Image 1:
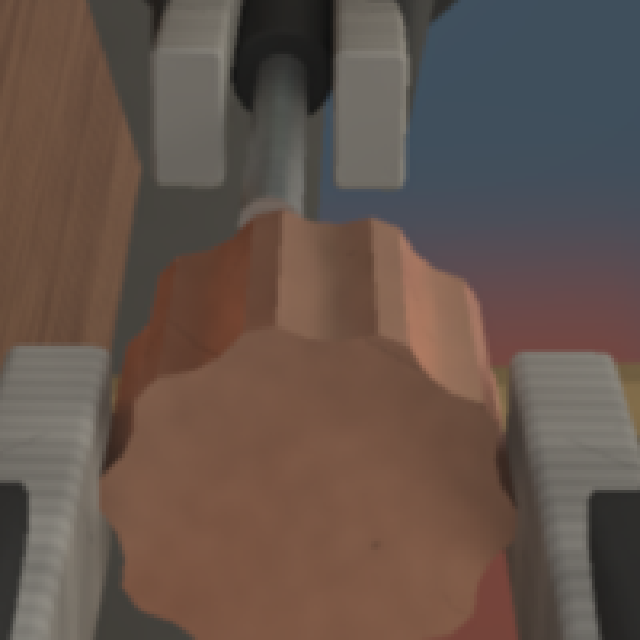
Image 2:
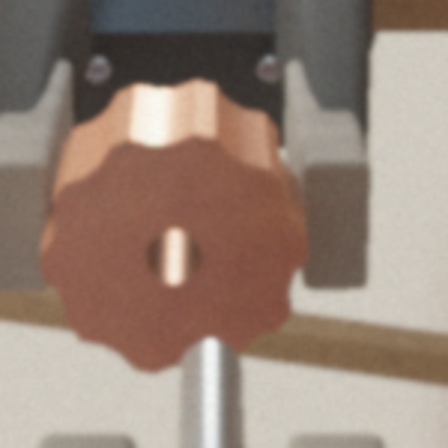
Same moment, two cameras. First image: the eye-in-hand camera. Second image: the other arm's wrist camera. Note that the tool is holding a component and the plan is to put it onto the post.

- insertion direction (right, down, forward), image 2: [0.00, 0.27, -0.96]
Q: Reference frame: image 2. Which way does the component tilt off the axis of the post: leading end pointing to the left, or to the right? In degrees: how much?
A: 0.4° right
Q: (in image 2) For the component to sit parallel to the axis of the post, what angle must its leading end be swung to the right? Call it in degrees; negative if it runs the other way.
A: -0.4
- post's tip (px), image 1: (270, 225)
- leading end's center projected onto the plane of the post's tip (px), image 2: (168, 370)
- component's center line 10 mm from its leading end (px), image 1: (309, 446)
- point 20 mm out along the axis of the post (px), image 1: (261, 334)
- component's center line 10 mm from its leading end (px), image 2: (175, 221)
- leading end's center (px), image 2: (174, 257)
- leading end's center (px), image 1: (310, 374)
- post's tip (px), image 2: (211, 368)
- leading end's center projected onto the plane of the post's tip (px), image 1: (314, 228)
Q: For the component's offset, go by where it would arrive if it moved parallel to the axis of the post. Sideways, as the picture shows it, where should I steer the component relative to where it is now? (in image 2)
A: Further right
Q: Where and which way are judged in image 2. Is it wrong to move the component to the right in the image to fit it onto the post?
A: No
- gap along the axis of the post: 25.8 mm
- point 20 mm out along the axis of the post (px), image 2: (211, 278)
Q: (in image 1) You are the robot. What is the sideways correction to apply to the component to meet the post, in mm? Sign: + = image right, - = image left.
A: -4.5 mm
